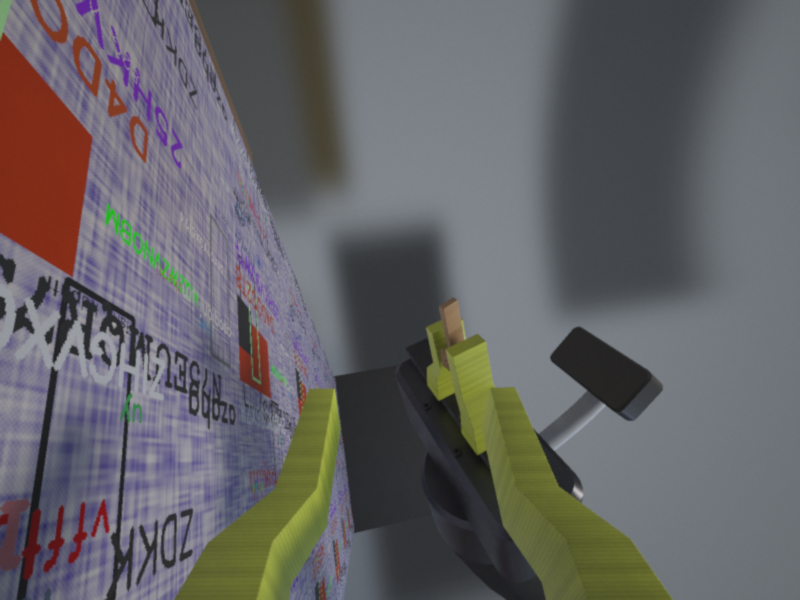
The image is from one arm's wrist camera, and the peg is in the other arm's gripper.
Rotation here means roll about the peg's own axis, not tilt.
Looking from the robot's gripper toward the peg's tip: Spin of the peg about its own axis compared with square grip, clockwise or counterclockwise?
Clockwise
